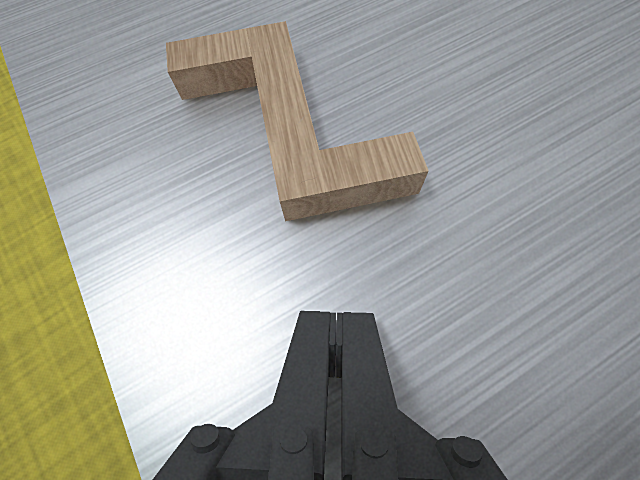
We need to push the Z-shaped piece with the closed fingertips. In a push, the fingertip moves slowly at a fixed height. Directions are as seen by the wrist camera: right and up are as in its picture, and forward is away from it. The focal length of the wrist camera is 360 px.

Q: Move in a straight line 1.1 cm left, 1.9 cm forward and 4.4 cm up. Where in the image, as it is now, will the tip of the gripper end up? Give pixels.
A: (300, 185)

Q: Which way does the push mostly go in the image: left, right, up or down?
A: up

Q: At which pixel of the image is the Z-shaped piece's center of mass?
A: (285, 114)

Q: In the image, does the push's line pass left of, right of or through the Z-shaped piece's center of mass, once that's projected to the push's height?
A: Through it

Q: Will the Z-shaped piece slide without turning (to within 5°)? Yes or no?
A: Yes

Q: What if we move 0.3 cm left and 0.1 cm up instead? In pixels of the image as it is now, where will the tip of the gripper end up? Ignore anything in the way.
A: (325, 322)

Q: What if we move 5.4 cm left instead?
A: (146, 328)
